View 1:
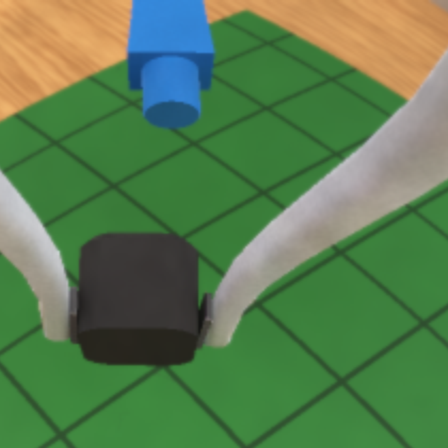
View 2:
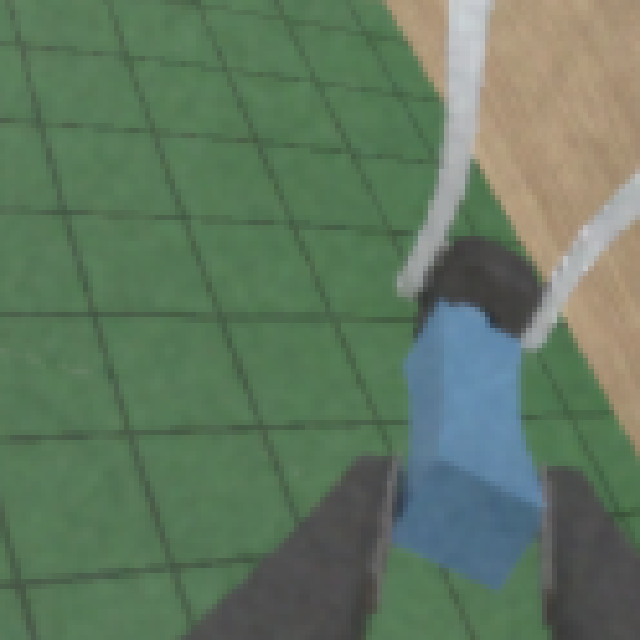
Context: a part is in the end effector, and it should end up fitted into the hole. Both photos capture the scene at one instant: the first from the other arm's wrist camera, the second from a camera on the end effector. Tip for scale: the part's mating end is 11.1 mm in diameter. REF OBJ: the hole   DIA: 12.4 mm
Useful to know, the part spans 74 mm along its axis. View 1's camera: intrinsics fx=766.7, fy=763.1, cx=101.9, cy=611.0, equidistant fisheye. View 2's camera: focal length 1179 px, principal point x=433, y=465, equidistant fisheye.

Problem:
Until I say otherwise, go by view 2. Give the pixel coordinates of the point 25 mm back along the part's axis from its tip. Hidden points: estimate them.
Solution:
x=463, y=383
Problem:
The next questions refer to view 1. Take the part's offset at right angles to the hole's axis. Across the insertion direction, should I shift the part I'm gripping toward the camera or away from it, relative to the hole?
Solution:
I should shift it away from the camera.
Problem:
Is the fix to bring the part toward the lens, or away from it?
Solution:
Away from the lens, 8.4 mm.
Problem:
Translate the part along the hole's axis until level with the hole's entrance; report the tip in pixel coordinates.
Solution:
x=172, y=245
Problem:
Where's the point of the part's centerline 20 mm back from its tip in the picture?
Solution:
x=168, y=39
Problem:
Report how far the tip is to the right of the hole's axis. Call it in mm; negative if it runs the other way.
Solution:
6.2
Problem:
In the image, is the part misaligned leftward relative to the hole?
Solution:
No
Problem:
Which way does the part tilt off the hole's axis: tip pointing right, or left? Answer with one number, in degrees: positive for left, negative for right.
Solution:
-1
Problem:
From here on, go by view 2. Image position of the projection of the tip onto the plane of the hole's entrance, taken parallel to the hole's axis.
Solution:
x=463, y=285
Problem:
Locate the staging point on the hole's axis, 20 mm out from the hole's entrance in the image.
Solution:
x=470, y=366
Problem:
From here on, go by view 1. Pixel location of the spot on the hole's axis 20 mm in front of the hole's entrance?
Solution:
x=139, y=172
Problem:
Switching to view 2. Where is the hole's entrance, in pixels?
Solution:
x=470, y=332
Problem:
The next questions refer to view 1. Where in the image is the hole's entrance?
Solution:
x=138, y=261
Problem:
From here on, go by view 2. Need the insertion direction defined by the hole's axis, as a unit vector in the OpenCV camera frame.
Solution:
[0.04, -0.44, 0.90]
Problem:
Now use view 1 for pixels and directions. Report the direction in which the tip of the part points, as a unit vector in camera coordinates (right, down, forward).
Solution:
[0.00, 1.00, 0.08]
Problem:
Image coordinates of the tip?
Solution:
x=171, y=115
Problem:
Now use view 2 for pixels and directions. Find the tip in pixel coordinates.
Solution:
x=462, y=332
